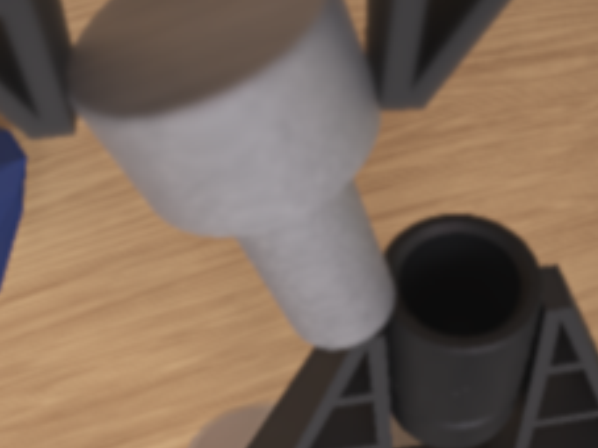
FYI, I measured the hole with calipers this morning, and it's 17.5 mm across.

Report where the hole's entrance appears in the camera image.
[460, 276]

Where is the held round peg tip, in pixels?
[343, 306]

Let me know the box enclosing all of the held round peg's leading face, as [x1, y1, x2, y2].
[305, 273, 382, 341]

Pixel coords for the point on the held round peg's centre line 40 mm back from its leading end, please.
[233, 93]

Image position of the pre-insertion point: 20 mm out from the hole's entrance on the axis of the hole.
[466, 177]

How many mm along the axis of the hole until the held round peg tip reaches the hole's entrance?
1.0 mm

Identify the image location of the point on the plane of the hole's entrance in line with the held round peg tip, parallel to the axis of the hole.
[344, 311]

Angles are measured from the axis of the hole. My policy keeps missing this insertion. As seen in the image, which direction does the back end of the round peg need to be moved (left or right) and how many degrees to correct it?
Right, 9 degrees

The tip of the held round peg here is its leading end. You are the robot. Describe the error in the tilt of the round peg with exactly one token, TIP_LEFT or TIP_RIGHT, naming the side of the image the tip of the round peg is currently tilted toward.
TIP_RIGHT

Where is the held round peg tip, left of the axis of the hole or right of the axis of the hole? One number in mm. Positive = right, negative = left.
-16.2

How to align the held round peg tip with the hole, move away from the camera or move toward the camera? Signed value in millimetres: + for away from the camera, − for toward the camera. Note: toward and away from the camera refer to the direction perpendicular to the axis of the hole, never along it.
5.2

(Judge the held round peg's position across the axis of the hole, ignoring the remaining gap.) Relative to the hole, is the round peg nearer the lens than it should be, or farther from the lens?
Nearer

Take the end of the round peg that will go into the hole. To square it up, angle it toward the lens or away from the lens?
Toward the lens

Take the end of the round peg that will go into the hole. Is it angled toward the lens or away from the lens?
Away from the lens

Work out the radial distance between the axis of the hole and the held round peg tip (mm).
17.0 mm
